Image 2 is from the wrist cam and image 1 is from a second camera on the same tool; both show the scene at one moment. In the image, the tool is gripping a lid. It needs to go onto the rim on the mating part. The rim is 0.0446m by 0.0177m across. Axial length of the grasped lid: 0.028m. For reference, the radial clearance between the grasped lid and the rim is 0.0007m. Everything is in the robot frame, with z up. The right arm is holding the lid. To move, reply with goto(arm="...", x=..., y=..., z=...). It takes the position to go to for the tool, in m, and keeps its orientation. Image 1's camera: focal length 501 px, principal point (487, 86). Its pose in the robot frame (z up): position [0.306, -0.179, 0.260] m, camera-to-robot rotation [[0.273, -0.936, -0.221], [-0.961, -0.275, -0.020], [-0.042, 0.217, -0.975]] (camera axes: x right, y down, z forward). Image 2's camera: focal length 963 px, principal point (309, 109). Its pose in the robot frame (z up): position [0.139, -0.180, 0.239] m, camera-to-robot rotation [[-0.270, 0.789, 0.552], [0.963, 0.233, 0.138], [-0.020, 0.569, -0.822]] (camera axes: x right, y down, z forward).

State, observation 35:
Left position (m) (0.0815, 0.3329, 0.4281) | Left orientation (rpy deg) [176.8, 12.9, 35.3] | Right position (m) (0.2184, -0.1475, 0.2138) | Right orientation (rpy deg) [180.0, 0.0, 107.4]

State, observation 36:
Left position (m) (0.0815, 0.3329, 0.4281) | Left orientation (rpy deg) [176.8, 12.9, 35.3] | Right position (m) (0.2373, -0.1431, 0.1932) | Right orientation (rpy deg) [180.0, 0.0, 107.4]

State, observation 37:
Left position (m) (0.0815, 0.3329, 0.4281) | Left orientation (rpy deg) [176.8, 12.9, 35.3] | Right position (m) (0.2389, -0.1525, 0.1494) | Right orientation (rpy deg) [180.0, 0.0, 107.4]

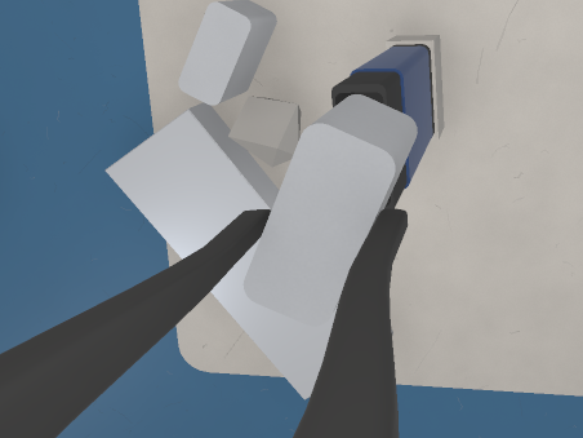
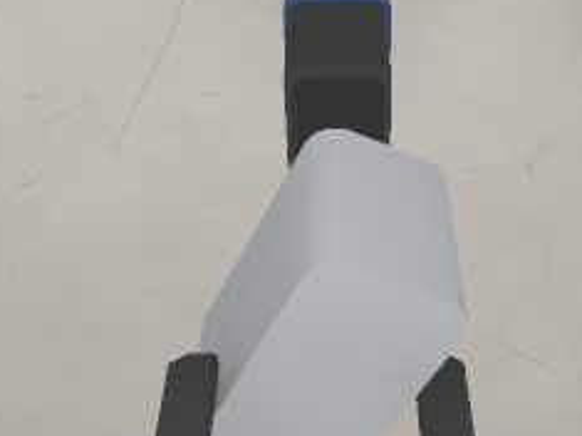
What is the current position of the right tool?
(0.2389, -0.1525, 0.1494)

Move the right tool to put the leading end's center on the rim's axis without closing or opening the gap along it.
goto(arm="right", x=0.2386, y=-0.1489, z=0.1494)

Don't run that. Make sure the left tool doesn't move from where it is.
goto(arm="left", x=0.0815, y=0.3329, z=0.4281)
